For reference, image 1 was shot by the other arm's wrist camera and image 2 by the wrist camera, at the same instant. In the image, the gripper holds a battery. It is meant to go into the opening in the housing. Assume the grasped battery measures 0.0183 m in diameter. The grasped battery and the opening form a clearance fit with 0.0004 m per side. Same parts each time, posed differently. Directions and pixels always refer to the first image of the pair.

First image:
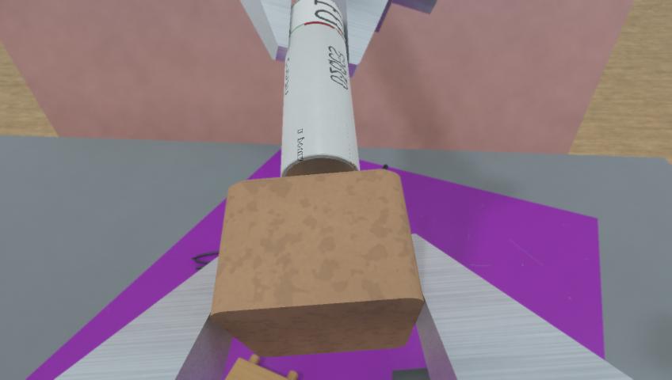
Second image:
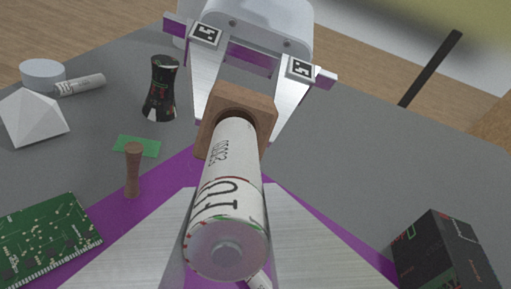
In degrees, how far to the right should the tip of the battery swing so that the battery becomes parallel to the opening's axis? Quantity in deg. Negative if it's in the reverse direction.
0
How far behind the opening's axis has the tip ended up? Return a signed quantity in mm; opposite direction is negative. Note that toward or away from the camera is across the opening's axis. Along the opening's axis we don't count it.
0.0
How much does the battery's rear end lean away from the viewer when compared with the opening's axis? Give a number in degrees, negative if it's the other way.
0
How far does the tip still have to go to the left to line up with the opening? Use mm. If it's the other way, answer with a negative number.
0.0
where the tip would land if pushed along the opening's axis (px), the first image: [321, 209]
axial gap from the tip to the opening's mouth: 7.7 mm

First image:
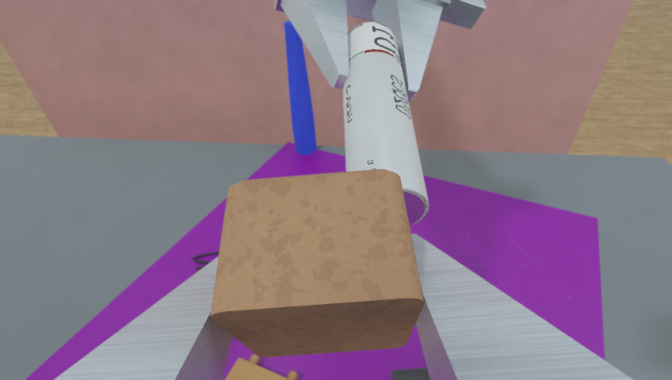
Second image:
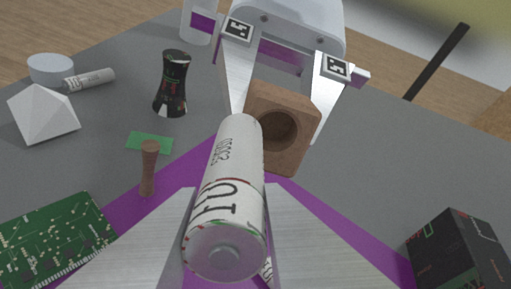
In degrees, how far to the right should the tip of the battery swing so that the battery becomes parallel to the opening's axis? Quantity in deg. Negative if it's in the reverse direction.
+2
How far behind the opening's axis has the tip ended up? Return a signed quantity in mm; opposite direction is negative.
+4.8
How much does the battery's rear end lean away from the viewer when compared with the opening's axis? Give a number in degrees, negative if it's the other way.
+2
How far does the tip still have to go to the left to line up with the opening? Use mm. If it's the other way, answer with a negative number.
+14.5
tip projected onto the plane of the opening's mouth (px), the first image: [388, 214]
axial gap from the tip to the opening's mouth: 0.6 mm

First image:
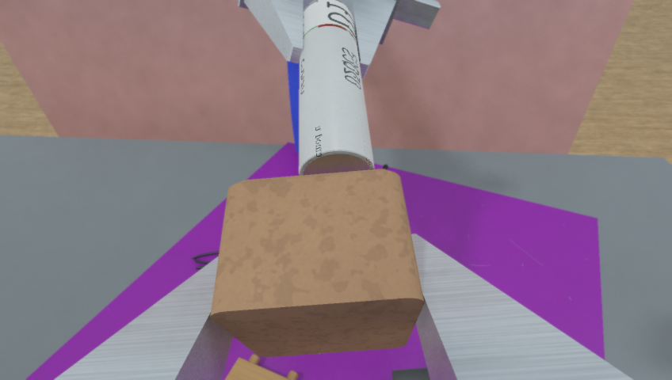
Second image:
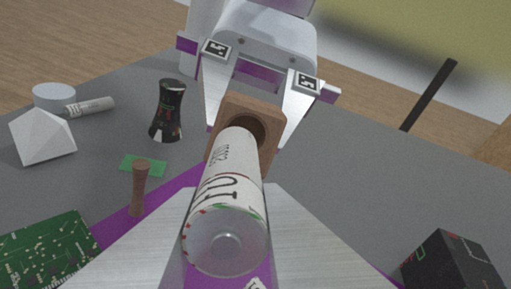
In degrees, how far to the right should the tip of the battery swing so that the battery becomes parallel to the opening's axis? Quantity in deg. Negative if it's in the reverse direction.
0
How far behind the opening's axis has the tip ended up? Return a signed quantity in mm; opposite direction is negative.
+2.9
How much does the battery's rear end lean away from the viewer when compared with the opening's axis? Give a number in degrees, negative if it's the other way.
0
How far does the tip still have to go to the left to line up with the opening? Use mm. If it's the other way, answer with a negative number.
+3.9
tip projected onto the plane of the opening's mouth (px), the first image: [339, 215]
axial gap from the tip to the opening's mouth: 11.0 mm

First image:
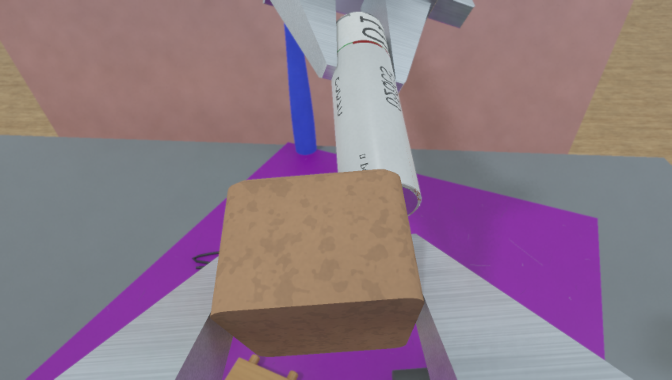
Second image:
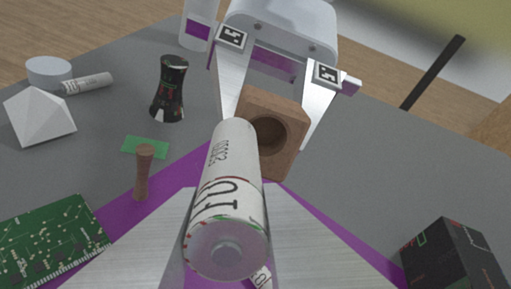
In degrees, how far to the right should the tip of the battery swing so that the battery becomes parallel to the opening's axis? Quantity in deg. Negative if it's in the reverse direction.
0
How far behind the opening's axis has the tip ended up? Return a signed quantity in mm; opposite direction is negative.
+3.6
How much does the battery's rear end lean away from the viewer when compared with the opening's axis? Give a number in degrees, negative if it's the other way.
0
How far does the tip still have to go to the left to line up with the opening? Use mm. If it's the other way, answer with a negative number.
+13.1
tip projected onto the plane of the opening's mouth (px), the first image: [381, 212]
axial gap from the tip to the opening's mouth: 1.7 mm

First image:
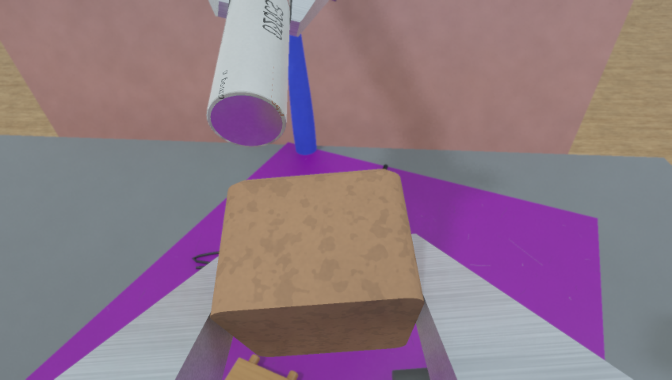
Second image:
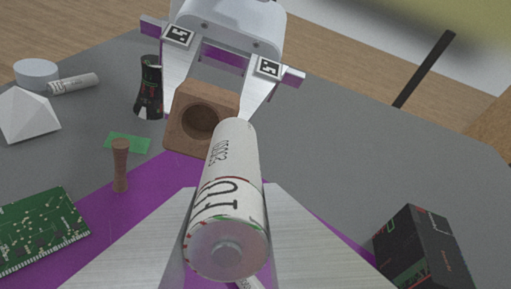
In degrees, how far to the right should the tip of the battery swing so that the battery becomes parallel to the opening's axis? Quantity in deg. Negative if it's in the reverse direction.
0
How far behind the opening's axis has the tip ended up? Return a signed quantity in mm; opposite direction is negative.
-3.5
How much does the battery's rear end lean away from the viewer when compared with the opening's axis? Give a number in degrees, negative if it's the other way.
0
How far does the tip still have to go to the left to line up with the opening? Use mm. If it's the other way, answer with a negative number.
-17.4
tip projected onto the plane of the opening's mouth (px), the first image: [238, 198]
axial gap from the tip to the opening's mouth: 21.3 mm
